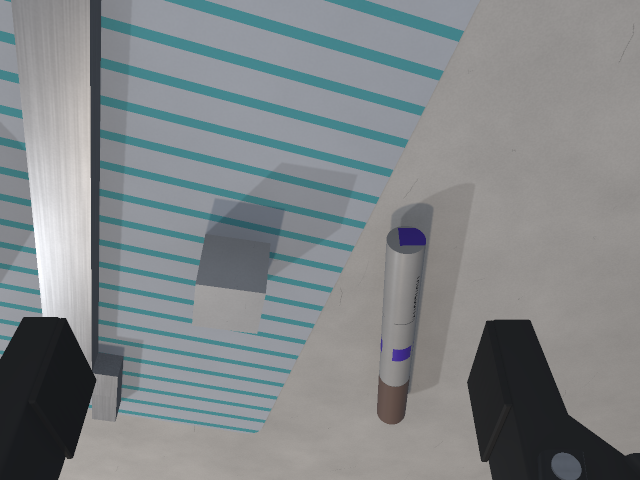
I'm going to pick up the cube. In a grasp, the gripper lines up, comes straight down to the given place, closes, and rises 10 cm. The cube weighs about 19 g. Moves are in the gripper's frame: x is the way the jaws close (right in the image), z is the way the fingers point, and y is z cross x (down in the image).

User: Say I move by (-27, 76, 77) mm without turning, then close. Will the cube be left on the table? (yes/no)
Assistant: yes

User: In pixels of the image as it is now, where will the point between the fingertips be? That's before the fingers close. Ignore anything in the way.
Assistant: (231, 293)

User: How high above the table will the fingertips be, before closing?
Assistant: 32 mm

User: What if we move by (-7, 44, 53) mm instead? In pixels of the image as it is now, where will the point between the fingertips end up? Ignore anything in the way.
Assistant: (275, 290)
